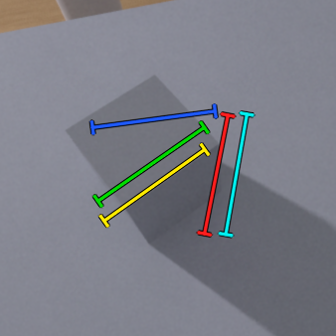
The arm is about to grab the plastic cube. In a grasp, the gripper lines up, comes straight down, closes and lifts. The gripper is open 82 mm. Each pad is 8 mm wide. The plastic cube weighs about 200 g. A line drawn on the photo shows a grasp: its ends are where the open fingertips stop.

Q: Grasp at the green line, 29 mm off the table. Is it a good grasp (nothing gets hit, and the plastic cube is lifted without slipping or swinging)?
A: Yes.
